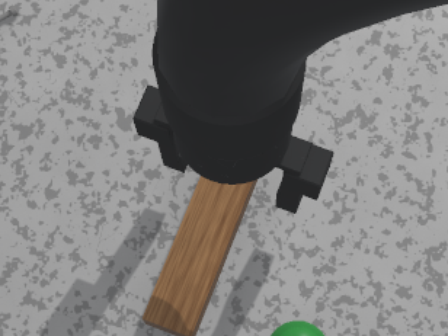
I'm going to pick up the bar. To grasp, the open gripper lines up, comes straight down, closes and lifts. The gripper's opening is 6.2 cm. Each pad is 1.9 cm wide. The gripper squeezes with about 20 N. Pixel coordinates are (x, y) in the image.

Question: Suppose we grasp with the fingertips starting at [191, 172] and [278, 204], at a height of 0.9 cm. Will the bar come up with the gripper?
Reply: Yes
